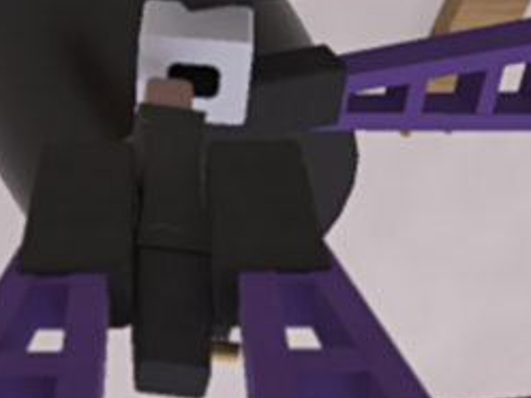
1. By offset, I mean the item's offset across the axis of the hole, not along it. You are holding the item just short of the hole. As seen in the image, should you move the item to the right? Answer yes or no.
Yes
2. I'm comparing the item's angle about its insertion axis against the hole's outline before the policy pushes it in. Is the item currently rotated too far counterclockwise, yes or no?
No.
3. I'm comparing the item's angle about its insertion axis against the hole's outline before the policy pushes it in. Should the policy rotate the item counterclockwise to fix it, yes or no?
Yes.
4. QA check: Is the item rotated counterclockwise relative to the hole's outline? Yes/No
No
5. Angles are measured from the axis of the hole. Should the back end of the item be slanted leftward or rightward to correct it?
It should be slanted leftward.
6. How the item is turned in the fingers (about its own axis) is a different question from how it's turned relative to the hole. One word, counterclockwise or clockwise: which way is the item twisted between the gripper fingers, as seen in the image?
clockwise
